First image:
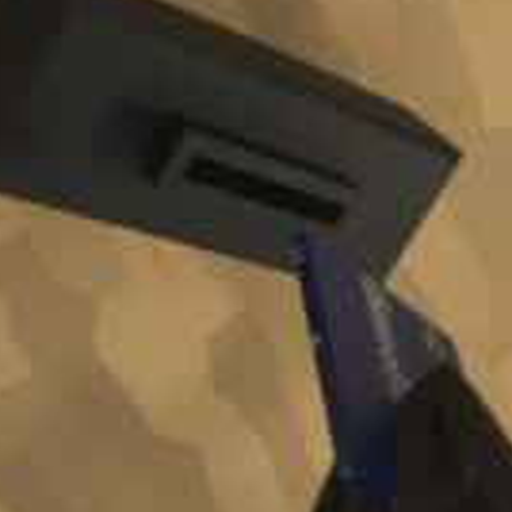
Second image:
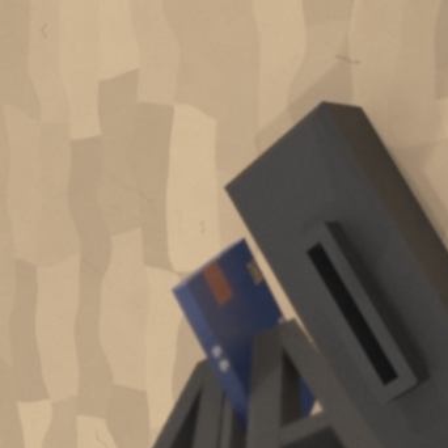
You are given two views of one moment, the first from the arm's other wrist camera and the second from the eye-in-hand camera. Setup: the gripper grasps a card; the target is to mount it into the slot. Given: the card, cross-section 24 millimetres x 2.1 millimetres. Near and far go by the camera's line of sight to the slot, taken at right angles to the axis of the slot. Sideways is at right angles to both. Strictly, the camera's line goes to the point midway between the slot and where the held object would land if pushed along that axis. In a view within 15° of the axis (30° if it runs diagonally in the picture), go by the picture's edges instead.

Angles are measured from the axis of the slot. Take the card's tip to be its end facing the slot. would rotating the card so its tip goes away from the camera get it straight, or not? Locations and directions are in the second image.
no
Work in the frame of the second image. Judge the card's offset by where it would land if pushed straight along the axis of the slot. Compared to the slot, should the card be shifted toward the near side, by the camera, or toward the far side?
Toward the near side, 1 mm.
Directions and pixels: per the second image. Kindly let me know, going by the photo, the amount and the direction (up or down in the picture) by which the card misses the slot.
Up, 2 mm
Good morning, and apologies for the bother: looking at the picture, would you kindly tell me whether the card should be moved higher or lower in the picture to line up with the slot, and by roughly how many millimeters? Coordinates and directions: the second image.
Lower, by 2 mm
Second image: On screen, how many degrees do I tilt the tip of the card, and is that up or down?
11°, down
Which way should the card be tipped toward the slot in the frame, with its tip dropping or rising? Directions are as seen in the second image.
dropping
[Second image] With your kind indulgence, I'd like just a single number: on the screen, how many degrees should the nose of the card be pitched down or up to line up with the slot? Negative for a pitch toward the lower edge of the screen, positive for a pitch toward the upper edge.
-11°
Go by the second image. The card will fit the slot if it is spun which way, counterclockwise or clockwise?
counterclockwise
